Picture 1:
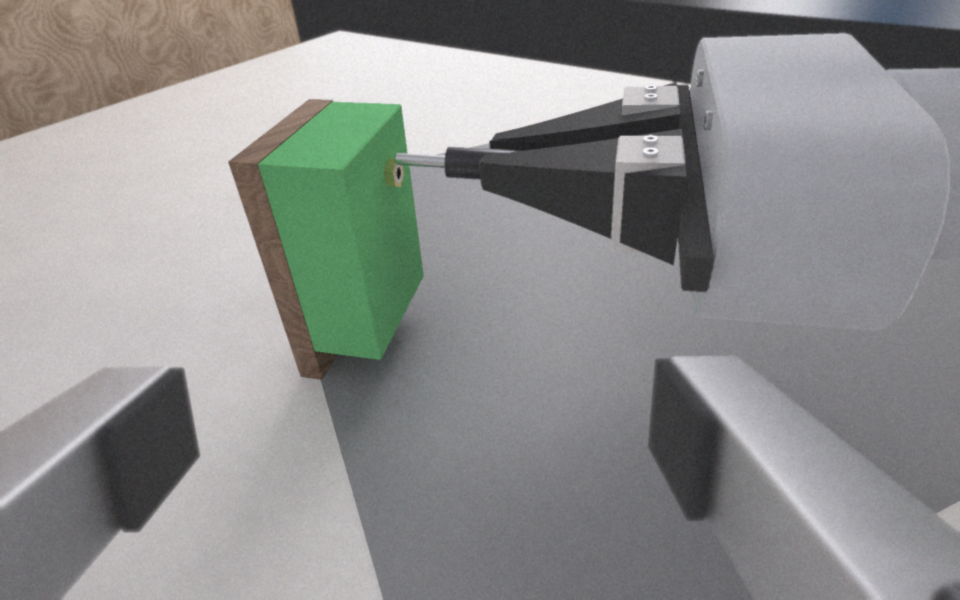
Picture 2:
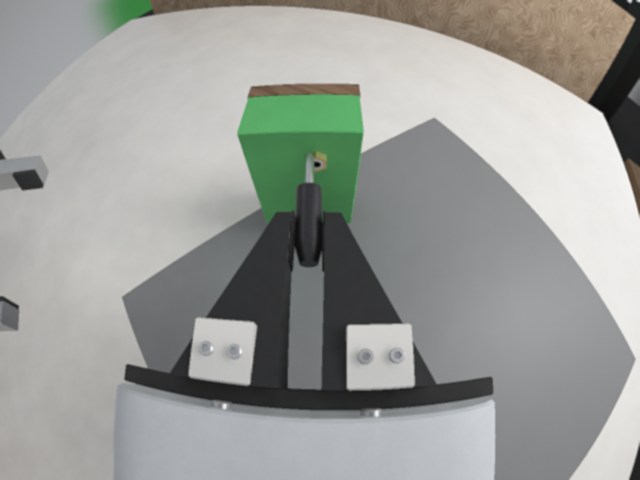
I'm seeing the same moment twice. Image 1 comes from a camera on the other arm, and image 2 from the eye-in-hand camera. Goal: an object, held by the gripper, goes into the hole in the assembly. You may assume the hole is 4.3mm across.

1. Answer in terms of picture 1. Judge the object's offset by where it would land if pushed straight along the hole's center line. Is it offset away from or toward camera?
Toward
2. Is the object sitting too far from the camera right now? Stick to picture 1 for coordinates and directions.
No
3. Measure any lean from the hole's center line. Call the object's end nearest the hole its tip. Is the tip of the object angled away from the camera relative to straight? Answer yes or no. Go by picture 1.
no
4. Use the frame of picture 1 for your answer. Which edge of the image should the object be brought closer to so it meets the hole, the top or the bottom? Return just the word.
bottom
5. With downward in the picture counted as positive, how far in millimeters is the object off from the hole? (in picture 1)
-5 mm
